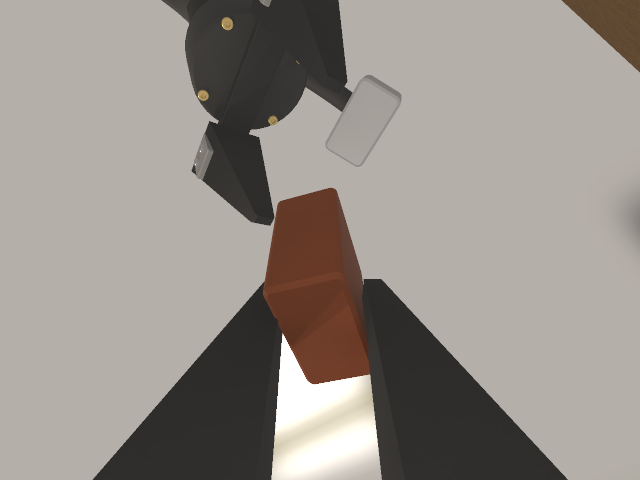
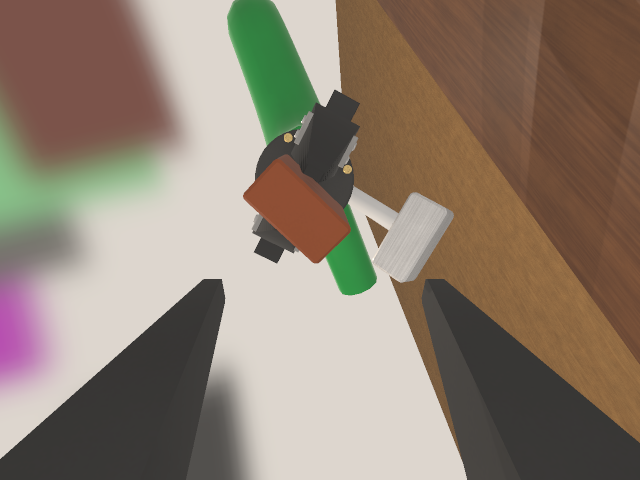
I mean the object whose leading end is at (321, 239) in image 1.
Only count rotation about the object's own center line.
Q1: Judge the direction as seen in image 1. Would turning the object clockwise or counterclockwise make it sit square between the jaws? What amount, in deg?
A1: clockwise, 17 deg
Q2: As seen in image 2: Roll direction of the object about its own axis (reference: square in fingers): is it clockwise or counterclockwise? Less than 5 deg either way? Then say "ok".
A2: clockwise
